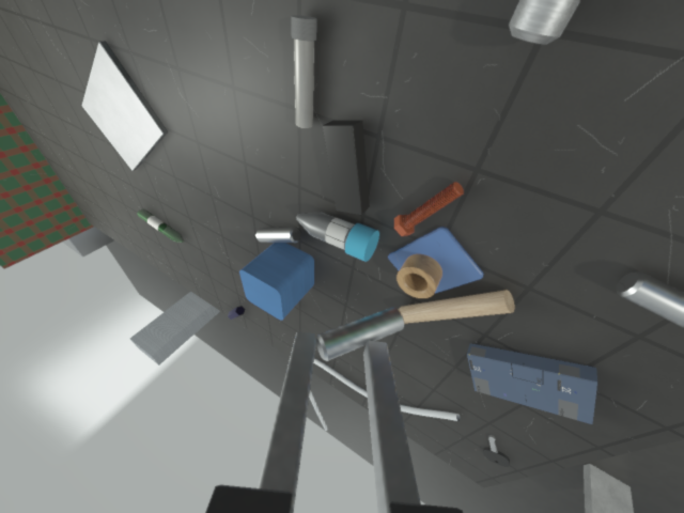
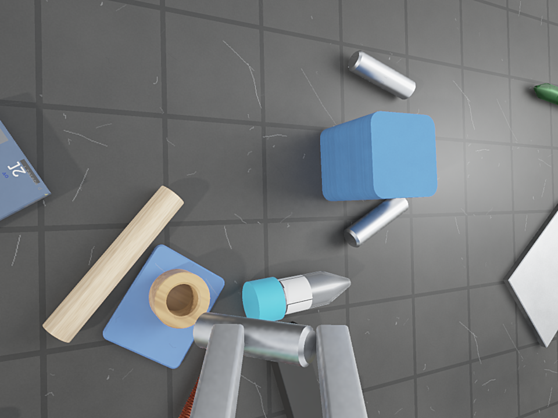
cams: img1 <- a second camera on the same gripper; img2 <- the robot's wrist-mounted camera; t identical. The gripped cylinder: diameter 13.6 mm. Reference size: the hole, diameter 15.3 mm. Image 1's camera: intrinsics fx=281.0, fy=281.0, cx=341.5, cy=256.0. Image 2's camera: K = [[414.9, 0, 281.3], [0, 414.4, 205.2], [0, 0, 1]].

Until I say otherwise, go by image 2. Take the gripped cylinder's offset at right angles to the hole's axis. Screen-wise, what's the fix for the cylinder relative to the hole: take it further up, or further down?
Take it further up on the screen.
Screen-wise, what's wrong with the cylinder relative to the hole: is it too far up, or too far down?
It's too far down on the screen.
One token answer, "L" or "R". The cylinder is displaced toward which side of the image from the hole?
L
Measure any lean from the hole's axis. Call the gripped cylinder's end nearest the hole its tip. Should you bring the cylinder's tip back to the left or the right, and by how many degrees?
The right, 33°
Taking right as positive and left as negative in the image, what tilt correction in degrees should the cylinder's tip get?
33°
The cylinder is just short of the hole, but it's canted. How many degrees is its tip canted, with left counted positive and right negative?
+33°
